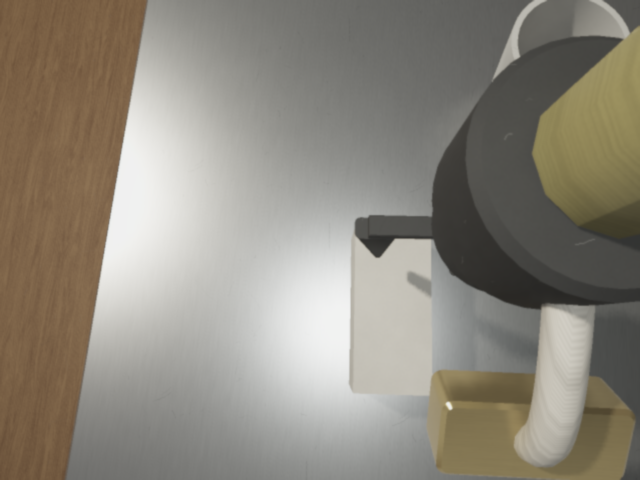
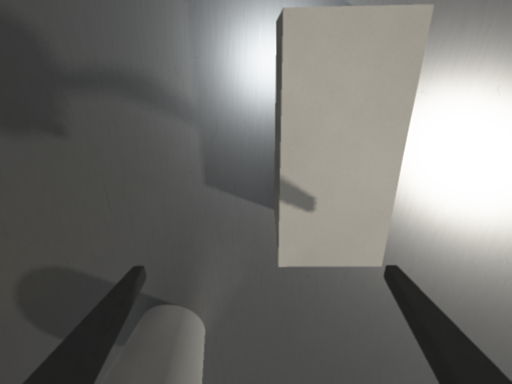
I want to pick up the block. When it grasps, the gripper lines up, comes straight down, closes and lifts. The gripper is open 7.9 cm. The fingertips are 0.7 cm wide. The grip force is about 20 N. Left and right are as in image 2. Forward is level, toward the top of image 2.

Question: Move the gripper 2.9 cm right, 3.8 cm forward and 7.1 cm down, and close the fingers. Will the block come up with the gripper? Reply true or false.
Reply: true
